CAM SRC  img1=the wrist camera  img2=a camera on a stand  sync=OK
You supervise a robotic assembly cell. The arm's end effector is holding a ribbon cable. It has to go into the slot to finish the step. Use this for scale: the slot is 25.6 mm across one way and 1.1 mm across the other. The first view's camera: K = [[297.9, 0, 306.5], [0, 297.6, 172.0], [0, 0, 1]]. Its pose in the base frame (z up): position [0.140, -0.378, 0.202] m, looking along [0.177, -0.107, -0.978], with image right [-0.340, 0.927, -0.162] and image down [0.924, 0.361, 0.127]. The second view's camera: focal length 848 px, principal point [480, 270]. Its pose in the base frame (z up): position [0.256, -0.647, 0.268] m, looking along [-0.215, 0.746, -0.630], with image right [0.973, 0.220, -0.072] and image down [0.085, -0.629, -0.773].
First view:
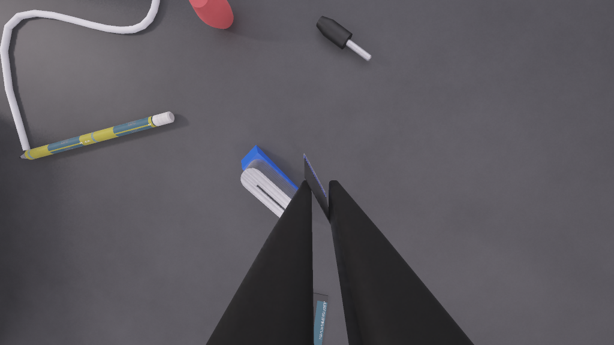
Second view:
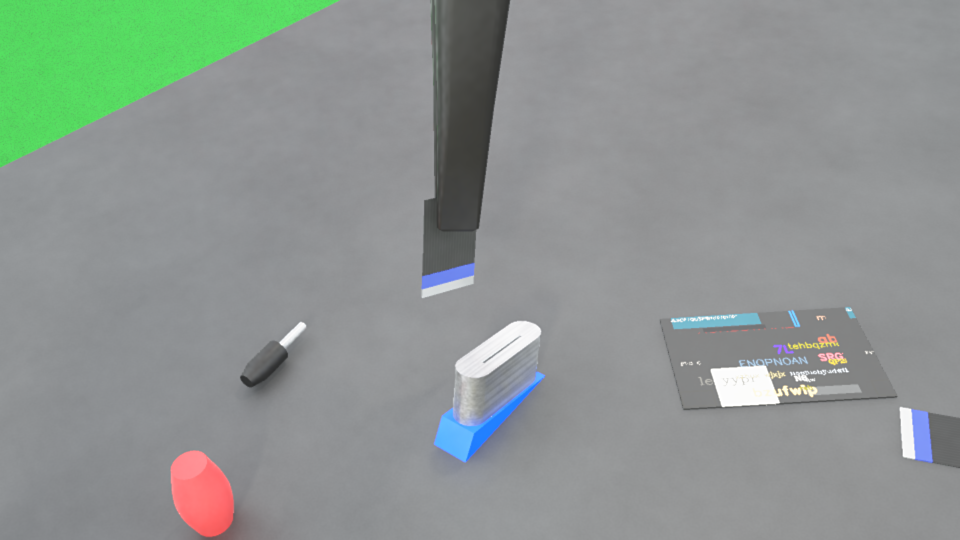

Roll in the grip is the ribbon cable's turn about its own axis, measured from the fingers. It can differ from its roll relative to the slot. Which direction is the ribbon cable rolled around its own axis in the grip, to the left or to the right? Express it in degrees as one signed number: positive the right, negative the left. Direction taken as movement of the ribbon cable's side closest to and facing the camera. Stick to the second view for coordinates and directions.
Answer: 27

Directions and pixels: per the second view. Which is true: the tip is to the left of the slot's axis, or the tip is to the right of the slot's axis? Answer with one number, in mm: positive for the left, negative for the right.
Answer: 24

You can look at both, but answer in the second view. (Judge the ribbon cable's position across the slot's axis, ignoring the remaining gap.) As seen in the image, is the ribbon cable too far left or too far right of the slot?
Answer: Too far left

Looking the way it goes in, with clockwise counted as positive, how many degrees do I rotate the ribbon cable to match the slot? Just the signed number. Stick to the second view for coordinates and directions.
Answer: -18

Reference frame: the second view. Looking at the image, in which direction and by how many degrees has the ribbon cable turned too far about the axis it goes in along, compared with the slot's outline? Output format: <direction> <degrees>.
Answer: clockwise 18

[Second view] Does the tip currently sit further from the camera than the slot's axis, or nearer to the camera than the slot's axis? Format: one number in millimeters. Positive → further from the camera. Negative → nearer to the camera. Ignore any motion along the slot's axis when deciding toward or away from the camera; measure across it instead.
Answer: 22

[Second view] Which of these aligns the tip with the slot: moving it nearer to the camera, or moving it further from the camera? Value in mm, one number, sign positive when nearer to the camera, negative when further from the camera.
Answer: 22
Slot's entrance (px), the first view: [272, 199]
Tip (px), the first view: [314, 173]
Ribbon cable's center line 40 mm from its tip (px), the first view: [318, 199]
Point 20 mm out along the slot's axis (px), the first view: [268, 212]
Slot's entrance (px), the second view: [502, 348]
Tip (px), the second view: [447, 290]
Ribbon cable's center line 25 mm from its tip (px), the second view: [450, 236]
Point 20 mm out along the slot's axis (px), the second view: [506, 306]
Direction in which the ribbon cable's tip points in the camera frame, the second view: [-0.06, 0.88, 0.47]
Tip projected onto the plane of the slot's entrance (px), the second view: [446, 314]
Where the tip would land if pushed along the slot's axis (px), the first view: [314, 167]

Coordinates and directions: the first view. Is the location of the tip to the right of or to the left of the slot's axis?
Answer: Right

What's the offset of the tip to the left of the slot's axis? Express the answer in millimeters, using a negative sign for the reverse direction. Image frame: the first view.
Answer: -21
